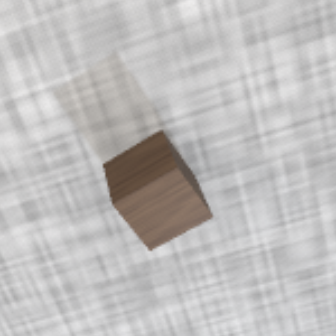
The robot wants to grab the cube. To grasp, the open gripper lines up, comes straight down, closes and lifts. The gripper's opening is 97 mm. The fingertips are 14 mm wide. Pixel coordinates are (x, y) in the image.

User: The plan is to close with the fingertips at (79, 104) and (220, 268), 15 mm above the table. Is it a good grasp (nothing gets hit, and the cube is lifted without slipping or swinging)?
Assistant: Yes
